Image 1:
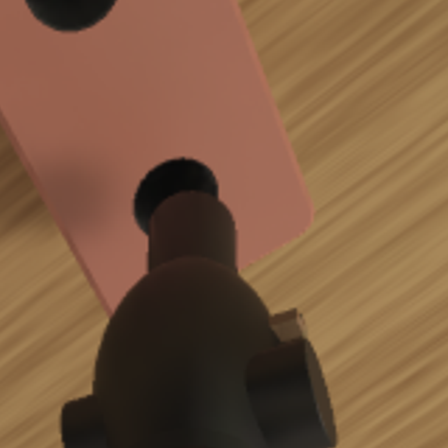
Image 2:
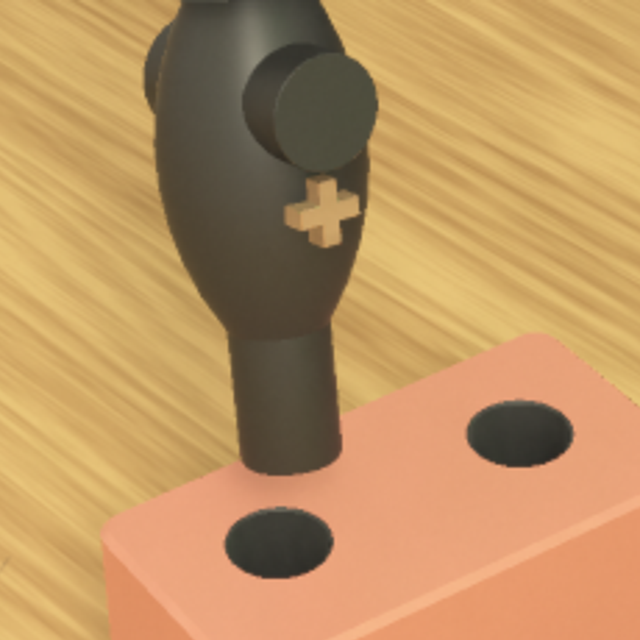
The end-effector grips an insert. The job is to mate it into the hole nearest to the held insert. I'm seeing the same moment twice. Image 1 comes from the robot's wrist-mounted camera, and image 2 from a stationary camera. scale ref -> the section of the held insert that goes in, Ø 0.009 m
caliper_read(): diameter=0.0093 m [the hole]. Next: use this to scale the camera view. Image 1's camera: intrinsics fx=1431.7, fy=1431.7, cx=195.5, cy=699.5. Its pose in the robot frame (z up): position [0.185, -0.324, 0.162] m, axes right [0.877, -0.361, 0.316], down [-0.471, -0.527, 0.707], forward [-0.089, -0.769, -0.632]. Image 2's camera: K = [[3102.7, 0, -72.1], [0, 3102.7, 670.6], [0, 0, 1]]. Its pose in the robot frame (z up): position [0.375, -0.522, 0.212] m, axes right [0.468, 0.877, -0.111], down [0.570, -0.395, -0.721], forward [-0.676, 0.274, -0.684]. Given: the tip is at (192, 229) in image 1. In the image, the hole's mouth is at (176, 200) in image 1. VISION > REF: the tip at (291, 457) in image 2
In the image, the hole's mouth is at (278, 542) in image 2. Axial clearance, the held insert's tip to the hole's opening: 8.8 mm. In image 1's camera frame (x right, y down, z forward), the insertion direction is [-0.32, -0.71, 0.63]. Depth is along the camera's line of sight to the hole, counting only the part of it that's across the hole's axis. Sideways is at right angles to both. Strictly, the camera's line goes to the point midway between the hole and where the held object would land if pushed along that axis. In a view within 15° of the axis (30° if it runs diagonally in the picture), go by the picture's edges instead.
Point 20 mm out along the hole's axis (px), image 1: (237, 298)
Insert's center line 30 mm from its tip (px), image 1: (191, 407)
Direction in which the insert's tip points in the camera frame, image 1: [0.00, -0.75, 0.66]
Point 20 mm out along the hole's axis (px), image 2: (271, 367)
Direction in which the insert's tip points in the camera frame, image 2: [0.14, 0.90, 0.42]
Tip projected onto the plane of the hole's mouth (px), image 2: (294, 532)
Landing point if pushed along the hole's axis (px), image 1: (166, 188)

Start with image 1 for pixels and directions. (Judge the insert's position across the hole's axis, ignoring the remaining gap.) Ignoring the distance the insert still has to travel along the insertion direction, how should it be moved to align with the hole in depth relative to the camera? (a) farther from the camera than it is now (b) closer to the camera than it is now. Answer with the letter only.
a

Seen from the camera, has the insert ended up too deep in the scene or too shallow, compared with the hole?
Too shallow

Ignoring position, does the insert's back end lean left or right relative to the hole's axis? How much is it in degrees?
Left, 16°
